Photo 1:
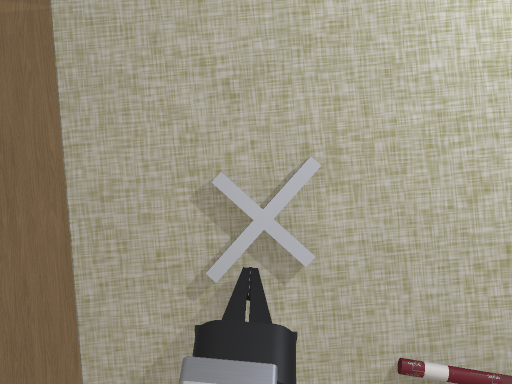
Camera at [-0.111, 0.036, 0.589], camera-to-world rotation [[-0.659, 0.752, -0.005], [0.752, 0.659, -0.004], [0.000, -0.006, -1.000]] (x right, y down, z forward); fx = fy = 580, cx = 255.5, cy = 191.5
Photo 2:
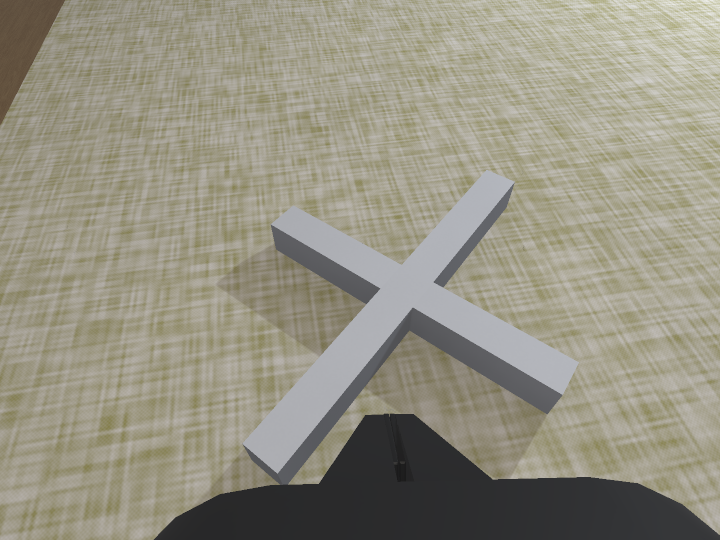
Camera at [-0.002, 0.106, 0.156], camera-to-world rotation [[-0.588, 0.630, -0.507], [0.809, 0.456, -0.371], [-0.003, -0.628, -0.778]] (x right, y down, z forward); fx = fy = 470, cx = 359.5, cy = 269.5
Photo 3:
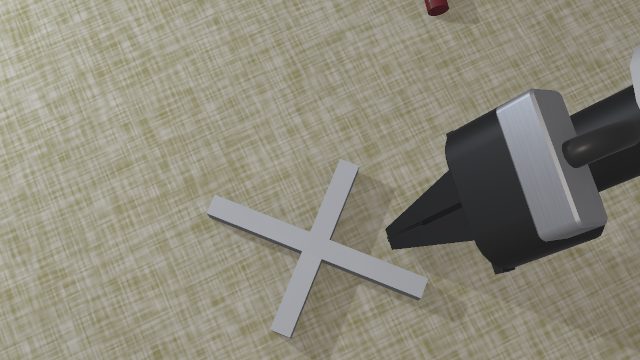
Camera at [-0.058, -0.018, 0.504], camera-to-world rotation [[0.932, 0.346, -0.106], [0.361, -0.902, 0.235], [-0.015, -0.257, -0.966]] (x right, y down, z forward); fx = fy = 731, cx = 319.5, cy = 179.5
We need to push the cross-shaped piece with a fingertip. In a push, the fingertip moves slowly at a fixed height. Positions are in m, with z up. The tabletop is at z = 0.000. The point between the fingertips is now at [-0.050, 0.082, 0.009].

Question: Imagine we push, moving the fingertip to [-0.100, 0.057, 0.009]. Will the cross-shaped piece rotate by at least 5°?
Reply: No.
